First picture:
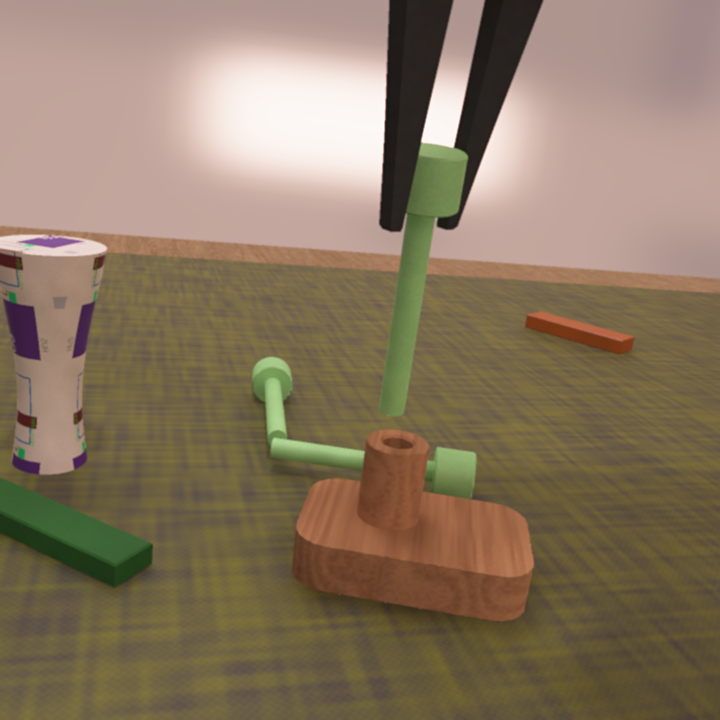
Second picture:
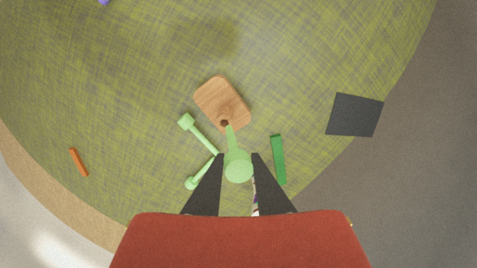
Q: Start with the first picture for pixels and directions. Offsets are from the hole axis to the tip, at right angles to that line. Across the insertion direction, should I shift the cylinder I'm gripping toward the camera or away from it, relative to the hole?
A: I should shift it away from the camera.

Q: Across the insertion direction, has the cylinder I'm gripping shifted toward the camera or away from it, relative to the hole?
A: It has shifted toward the camera.

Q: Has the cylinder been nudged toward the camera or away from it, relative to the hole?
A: Toward it

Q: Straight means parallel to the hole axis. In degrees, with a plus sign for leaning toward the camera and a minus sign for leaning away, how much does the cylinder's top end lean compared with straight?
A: +9.7°

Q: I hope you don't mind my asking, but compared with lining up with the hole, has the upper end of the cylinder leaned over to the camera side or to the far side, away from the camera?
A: Camera side

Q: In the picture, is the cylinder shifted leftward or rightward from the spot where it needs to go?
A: It's shifted leftward.

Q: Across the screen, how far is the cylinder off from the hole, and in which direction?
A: 3.4 mm to the left

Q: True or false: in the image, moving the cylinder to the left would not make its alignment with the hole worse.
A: False
